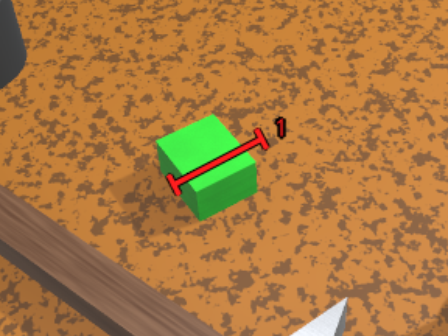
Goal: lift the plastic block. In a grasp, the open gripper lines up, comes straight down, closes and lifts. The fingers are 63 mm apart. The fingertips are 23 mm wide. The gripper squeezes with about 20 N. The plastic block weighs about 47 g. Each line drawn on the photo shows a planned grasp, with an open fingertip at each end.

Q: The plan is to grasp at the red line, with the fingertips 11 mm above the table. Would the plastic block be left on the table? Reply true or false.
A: false
